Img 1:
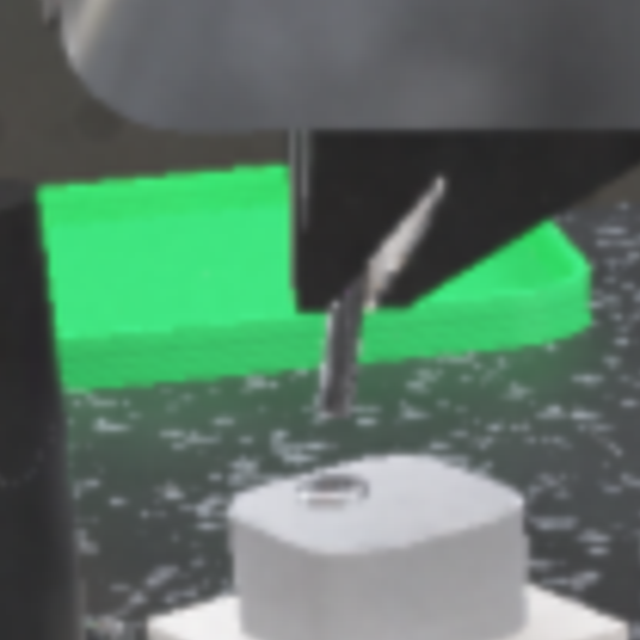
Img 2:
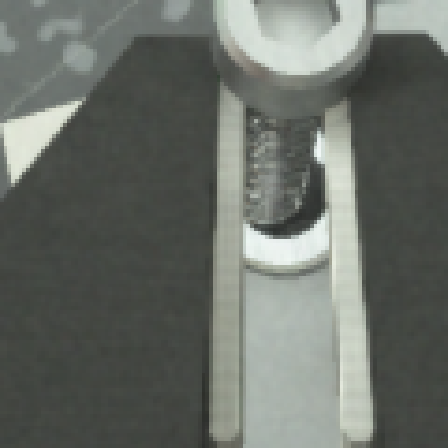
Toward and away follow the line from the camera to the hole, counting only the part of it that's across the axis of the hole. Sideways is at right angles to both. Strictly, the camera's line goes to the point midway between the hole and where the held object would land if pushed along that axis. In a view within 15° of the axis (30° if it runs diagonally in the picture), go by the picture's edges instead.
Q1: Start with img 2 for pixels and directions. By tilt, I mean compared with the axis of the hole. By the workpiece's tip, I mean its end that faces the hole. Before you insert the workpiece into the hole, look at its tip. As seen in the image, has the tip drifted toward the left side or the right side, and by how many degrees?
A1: The left side, 10 degrees
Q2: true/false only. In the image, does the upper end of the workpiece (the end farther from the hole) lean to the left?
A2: false
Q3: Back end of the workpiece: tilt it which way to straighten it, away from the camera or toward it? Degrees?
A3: Away from the camera, 5°
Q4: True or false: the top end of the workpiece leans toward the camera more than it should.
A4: True
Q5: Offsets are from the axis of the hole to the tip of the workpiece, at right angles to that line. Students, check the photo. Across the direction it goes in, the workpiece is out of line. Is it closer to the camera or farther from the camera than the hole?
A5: Closer
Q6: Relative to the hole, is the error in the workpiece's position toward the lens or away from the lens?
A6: Toward the lens
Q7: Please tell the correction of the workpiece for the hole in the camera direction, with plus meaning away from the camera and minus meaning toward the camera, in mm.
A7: +3 mm
